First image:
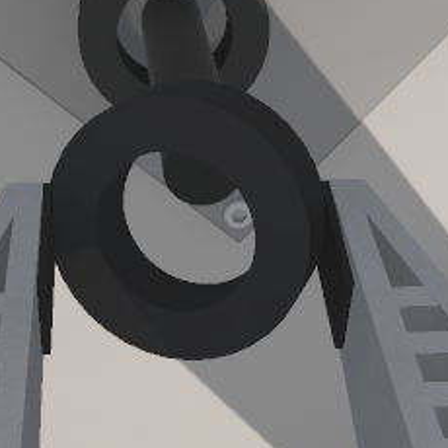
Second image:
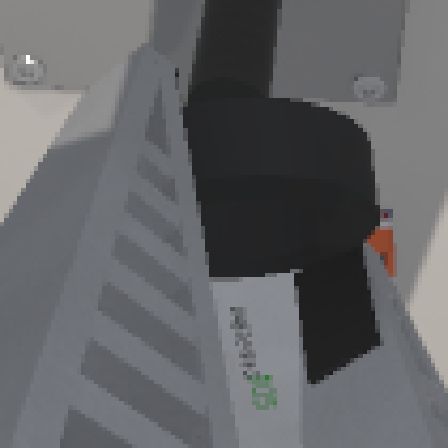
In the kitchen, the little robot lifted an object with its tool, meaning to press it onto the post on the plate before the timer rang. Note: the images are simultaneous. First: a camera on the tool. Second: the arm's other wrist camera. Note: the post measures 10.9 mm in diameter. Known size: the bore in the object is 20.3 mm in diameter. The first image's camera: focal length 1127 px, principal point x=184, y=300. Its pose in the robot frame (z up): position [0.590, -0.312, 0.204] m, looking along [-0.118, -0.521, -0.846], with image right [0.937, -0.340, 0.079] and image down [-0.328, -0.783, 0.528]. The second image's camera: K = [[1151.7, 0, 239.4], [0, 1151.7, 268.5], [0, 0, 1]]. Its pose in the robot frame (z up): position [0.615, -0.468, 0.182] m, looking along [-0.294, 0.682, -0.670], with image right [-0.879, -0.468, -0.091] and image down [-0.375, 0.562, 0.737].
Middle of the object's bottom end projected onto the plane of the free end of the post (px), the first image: x=191, y=179
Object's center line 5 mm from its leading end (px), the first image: x=185, y=221
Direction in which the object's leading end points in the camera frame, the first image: [0.31, -0.37, 0.87]
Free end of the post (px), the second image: x=226, y=111
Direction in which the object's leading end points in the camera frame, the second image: [-0.07, -0.94, 0.33]
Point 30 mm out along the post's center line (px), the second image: x=199, y=285

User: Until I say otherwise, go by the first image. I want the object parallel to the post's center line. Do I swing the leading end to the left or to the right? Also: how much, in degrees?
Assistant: Left, 21°

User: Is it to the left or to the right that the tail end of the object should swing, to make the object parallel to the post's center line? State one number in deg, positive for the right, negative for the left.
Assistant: 21

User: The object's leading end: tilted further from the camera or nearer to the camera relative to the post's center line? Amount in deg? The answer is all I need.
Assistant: Further, 13°

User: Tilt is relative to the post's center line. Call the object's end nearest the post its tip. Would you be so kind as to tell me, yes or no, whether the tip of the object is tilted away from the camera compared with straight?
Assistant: Yes
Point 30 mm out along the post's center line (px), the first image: x=228, y=285
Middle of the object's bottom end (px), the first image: x=197, y=209
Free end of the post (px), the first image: x=203, y=169
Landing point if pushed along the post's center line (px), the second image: x=242, y=113
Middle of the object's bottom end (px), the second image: x=235, y=160
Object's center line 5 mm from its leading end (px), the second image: x=238, y=197

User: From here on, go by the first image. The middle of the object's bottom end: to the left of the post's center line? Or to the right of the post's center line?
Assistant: Left

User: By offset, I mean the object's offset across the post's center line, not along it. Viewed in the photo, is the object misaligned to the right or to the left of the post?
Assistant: Left
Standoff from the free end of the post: 9 mm

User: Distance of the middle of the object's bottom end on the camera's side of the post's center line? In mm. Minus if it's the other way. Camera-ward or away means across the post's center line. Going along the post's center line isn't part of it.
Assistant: -1

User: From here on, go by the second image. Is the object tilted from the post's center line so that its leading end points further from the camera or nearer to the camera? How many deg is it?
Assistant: Nearer, 22°

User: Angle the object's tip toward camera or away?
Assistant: away
